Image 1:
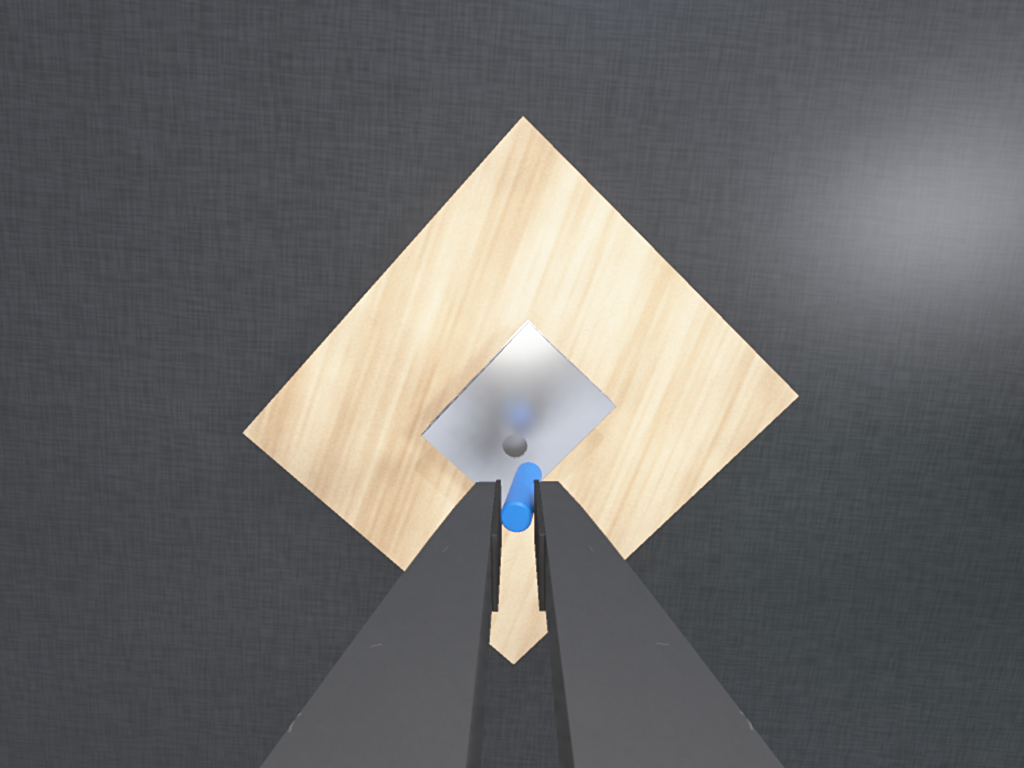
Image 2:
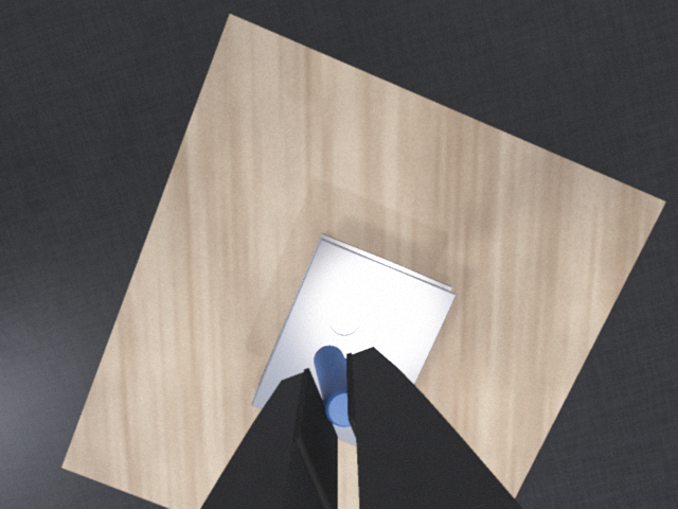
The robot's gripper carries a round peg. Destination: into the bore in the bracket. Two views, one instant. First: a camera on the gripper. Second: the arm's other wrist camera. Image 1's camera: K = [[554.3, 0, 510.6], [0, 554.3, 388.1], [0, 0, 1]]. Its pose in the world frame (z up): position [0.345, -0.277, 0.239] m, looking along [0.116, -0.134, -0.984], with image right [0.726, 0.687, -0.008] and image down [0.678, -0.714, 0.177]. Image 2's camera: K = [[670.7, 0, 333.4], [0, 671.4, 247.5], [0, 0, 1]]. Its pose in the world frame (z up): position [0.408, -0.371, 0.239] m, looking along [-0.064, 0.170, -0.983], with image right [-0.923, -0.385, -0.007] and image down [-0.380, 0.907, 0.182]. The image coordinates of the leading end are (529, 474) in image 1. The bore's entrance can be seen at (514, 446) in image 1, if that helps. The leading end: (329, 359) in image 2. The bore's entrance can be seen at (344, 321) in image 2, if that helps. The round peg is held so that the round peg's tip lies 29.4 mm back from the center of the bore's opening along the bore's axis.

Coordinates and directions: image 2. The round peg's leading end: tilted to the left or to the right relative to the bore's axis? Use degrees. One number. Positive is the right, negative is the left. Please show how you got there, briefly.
Leading end at (329, 359)
30 mm back along its center line: (342, 402)
If it were straight, that would be at (327, 408)
The difference has a component of 15.9 px to the right
At about 4.68 px/mm, that's 15.9 / 4.68 = 3.4 mm
Its tail end leans asin(3.4 / 30) = 7° that way, so its leading end points to the left
Final answer: -7
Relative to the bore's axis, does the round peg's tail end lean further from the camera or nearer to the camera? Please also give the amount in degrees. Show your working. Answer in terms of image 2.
If it were straight, the round peg would be seen about 20° from end-on
It's seen about 18° from end-on
Its tail end leans 20 - 18 = 2° nearer to the camera, so its leading end points further from the camera
Final answer: nearer, 2 deg
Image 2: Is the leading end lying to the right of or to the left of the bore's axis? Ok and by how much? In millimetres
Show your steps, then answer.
Leading end at (329, 359), bore at (344, 321)
Gap along the axis ≈ 29.4 mm
Pushed straight in, it lands at (330, 325)
Its miss has a component of 14.1 px to the left
Scale that way ≈ 3.33 px/mm
Offset = 14.1 / 3.33 = 4.2 mm
Final answer: left, 4.2 mm
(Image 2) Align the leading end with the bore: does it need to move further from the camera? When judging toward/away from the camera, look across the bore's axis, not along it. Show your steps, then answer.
Image 2: leading end at (329, 359), bore at (344, 321)
Image 1: leading end at (529, 474), bore at (514, 446)
Let g be the gap along the axis, d the offset away from image 2's camera, and s the offset to the right in image 2
s ≈ -4.2 mm
In image 2 it looks 9.6 mm out along the axis: 0.29 g + 0.96 d + 0.03 s = 9.6
In image 1 it looks 8.4 mm out along the axis: 0.28 g - 0.9 d - 0.34 s = 8.4
Solving: g = 29.2 mm, d = 1.3 mm
Final answer: no
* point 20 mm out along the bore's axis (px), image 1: (514, 463)
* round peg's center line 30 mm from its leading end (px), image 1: (517, 511)
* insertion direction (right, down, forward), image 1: [0.01, -0.18, 0.98]
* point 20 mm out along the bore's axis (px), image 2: (345, 343)
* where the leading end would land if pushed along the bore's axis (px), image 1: (527, 447)
